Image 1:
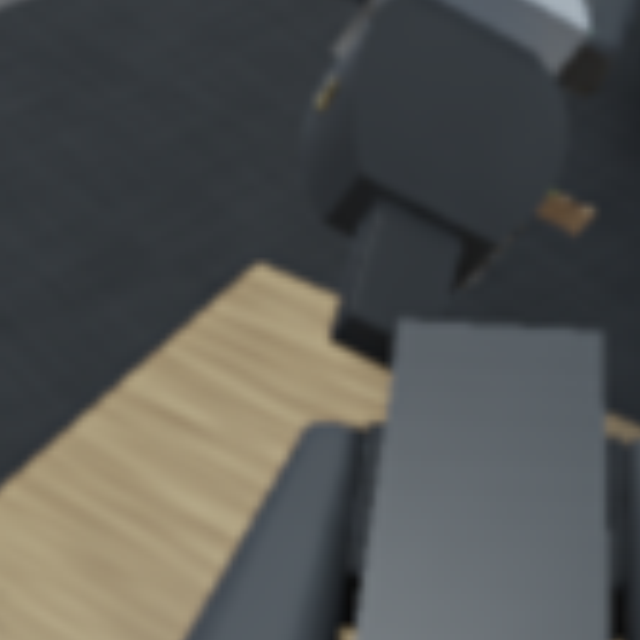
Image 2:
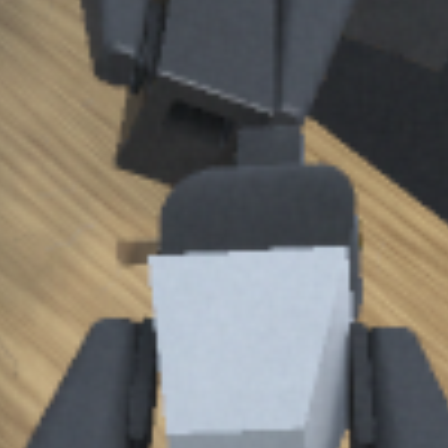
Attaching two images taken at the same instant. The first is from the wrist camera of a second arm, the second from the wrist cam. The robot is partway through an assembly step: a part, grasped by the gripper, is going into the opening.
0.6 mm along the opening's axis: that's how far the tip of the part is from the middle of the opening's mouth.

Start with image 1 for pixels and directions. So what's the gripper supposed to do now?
Tilt the part's back end 5 deg to the left and 7 deg away from the viewer, pivoting on its leading end. Roll it 29 deg clockwise, as seen from its back end. Move the part 11.3 mm to the right and 1.5 mm away from the viewer. Then push it straight in.
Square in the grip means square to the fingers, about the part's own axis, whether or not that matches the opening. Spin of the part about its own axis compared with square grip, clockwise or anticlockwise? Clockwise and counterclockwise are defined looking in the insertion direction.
anticlockwise
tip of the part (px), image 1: (381, 349)
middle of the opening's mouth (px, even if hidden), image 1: (500, 377)
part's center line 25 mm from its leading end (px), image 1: (426, 170)
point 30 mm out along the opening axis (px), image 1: (510, 189)
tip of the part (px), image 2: (272, 141)
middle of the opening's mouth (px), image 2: (198, 124)
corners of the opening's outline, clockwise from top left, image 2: (174, 98), (237, 121), (222, 149), (160, 127)
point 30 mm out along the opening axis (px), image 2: (185, 258)
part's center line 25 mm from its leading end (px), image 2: (264, 227)
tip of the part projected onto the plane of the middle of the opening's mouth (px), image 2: (272, 138)
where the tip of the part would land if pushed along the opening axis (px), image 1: (380, 353)
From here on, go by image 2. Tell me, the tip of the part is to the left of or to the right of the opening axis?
right
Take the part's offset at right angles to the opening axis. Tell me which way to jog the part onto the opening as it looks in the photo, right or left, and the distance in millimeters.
Left, 11.2 millimeters
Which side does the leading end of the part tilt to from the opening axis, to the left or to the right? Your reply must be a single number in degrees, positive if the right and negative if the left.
2
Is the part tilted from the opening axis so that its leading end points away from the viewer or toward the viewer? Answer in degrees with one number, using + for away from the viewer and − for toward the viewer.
9
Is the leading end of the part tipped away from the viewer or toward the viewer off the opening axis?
away
